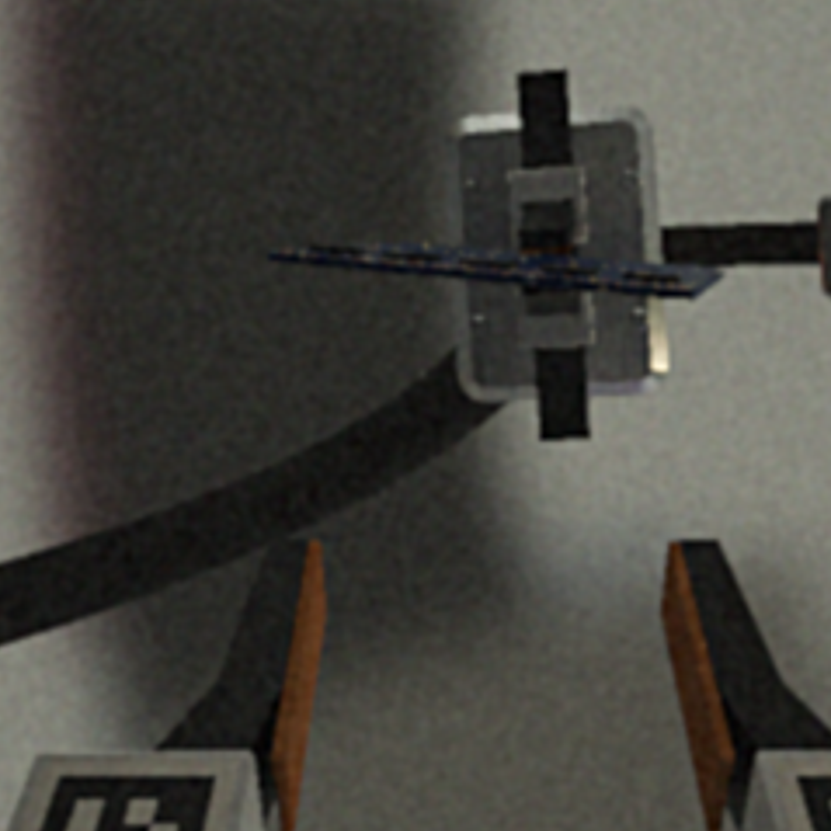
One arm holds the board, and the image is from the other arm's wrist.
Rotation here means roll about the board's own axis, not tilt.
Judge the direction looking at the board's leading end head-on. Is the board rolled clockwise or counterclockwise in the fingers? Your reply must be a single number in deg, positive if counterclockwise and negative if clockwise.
-8
